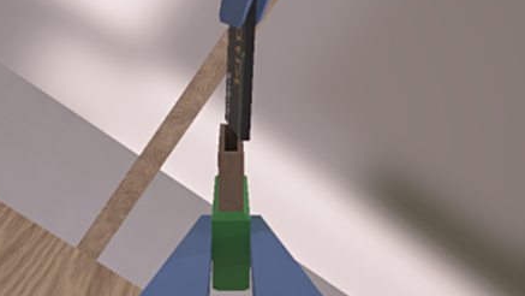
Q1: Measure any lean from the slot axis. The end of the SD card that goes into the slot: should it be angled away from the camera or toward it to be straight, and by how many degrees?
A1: Away from the camera, 2.3°
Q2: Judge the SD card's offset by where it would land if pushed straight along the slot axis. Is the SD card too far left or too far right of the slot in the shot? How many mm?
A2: Right, 1.3 mm
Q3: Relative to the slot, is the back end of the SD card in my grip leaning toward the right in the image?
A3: Yes
